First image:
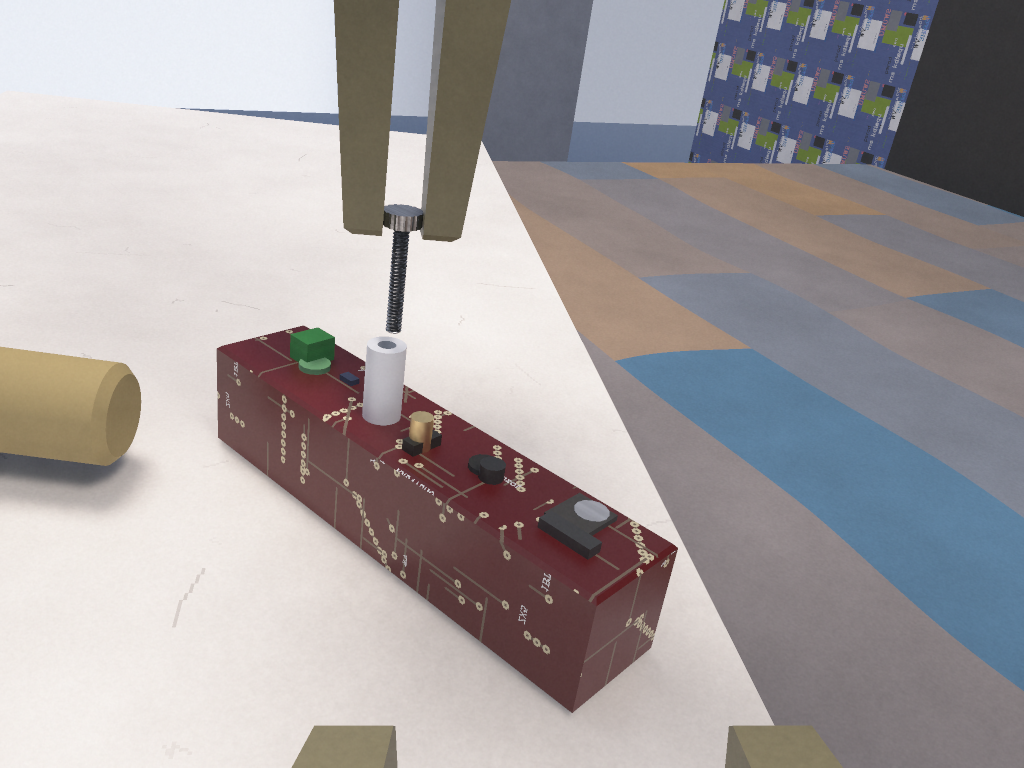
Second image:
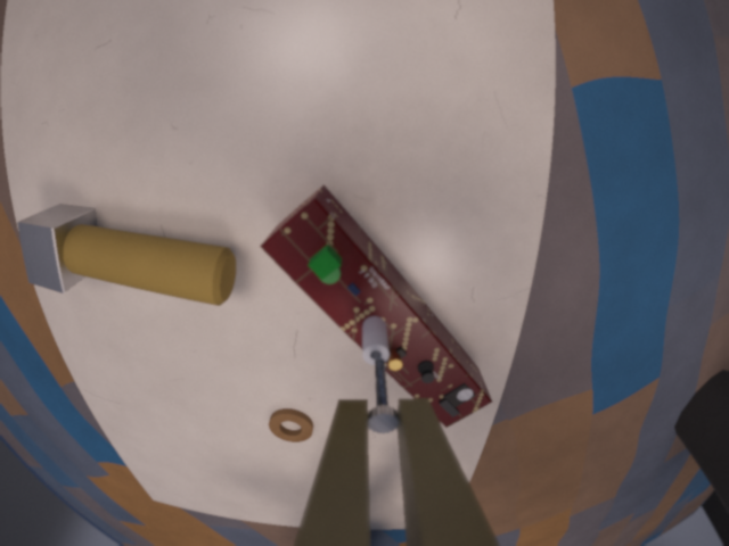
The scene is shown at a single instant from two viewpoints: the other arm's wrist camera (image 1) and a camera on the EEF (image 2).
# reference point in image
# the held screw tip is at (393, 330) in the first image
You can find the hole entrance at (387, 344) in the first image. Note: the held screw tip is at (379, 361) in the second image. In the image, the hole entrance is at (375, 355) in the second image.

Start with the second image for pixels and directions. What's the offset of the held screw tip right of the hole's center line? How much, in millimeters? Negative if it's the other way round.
+1
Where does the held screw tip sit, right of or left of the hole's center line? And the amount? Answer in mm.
right, 1 mm
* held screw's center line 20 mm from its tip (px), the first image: (401, 226)
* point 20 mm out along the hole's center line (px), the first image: (395, 242)
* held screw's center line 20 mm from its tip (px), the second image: (382, 414)
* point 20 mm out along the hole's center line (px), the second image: (378, 405)
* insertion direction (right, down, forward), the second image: [0.00, -0.41, 0.91]
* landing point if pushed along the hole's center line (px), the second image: (379, 355)
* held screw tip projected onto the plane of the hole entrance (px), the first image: (392, 345)
